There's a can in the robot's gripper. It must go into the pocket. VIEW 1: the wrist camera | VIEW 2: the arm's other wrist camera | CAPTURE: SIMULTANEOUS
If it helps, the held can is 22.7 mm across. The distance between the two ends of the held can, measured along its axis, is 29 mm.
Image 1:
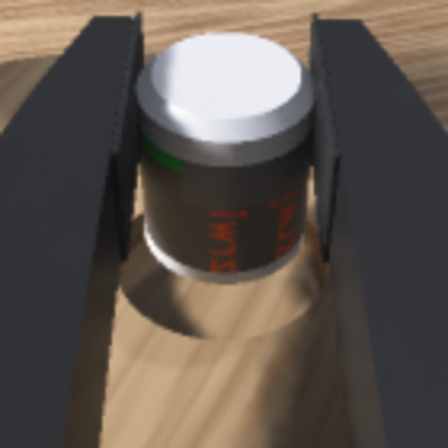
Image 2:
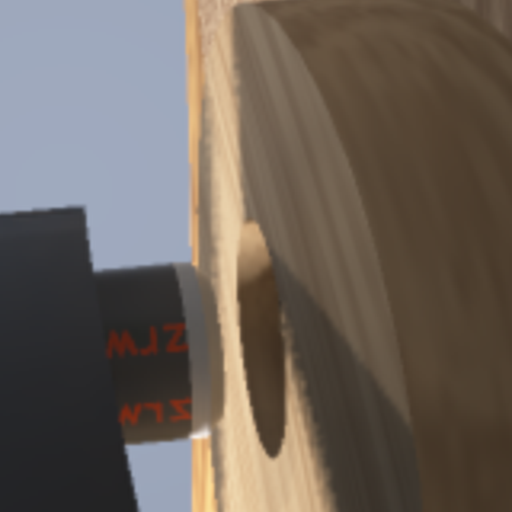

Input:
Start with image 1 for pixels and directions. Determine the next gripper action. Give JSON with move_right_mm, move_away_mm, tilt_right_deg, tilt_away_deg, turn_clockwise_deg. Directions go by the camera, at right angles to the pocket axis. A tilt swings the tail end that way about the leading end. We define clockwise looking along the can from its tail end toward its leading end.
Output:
{"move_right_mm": -0.6, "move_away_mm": 1.6, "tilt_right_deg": 0, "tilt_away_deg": 0, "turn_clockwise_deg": 0}
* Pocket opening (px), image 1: (221, 258)
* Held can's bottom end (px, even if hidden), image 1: (225, 235)
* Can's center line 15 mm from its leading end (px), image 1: (225, 156)
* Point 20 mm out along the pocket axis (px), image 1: (221, 157)
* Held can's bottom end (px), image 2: (213, 347)
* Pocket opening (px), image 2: (259, 338)
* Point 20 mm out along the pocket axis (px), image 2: (107, 354)
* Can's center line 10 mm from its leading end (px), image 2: (135, 355)
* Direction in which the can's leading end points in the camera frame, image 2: [1.00, -0.09, -0.02]
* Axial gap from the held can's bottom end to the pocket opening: 0.64 cm
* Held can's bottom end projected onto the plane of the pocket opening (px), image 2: (261, 342)
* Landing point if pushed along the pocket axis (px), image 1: (224, 265)
